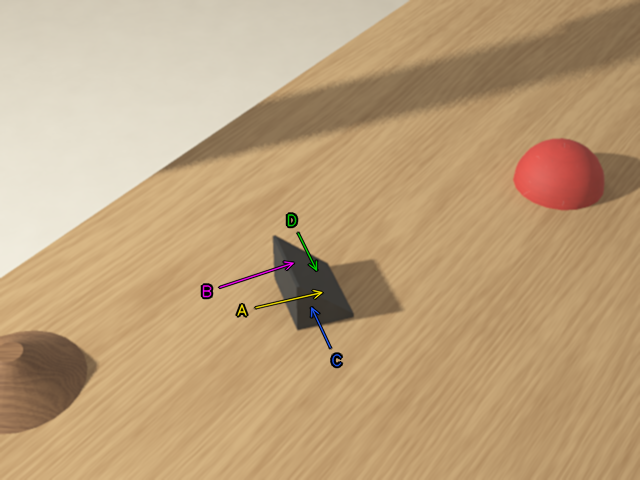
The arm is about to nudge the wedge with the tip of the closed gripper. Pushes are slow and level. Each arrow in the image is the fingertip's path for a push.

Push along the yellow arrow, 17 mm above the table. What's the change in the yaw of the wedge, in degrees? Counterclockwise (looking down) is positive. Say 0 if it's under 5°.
47
